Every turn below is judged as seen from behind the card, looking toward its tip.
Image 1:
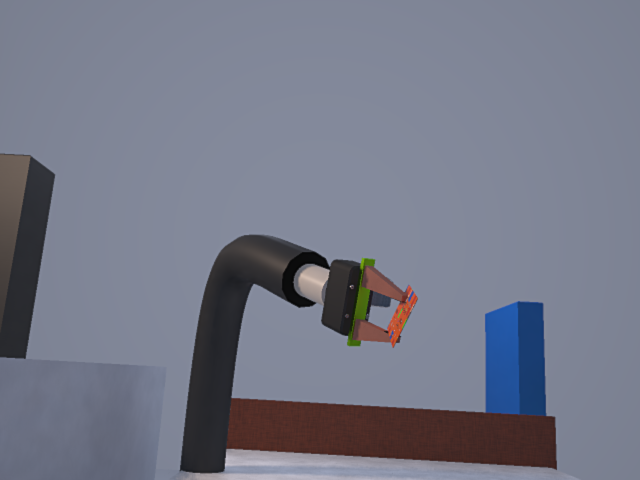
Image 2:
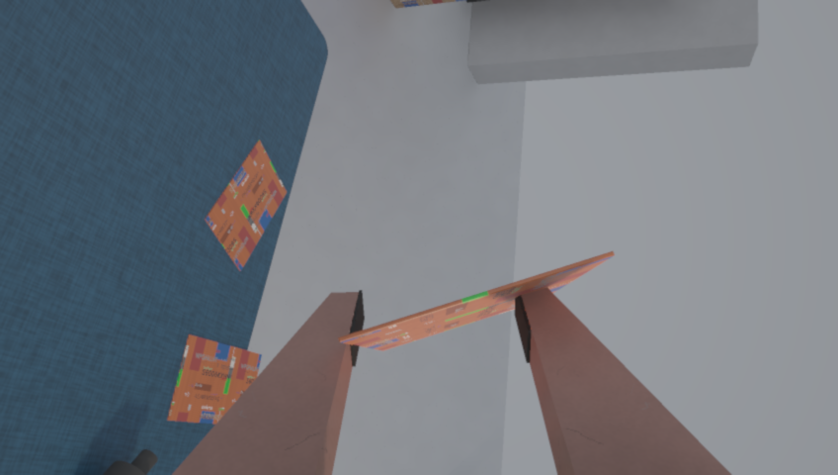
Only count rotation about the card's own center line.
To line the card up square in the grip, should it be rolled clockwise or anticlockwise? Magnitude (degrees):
16° clockwise
